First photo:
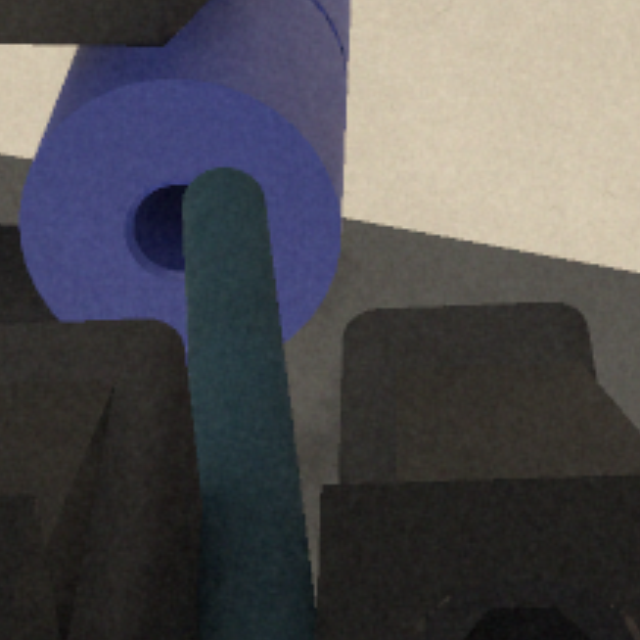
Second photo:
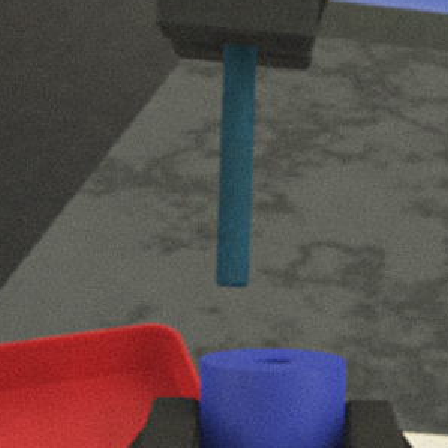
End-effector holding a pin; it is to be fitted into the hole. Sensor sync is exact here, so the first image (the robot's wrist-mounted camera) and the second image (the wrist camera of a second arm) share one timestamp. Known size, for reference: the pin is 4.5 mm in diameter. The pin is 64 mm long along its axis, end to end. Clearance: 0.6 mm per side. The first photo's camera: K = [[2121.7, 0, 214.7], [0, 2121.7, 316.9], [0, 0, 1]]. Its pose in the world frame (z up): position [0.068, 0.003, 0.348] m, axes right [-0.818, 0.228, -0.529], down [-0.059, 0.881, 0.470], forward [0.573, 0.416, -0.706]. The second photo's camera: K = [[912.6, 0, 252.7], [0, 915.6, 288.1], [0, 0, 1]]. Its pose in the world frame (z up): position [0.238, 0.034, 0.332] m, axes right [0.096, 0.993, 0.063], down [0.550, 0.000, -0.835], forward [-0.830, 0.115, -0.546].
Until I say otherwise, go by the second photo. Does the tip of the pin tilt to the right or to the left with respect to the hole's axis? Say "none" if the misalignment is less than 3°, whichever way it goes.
none
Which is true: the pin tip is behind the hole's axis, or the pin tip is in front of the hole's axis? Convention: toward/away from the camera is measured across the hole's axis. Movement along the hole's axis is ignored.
behind
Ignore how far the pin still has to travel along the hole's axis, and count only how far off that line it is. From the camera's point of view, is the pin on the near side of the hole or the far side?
The far side.
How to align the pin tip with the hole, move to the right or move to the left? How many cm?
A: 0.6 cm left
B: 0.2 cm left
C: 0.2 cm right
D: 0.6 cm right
D
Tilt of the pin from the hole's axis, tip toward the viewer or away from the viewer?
toward
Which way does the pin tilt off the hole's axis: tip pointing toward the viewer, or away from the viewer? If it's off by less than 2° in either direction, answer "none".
toward
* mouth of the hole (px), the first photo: (179, 231)
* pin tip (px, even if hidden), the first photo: (223, 202)
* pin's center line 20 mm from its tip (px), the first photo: (238, 378)
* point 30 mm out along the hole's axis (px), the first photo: (124, 489)
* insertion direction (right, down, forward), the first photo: [0.07, -0.44, 0.89]
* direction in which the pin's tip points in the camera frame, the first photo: [-0.03, -0.45, 0.89]
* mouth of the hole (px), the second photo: (272, 359)
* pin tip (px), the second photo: (232, 286)
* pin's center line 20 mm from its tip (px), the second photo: (237, 140)
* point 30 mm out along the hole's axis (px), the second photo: (275, 130)
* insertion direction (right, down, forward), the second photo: [-0.01, 1.00, 0.08]
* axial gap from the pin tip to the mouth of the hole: 0.9 cm
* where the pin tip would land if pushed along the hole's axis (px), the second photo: (231, 354)
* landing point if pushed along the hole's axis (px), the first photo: (234, 139)
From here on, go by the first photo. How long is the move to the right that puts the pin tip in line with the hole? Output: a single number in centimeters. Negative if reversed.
-0.2
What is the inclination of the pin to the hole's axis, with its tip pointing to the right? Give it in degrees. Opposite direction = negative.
-6
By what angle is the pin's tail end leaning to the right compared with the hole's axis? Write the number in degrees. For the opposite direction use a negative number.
6
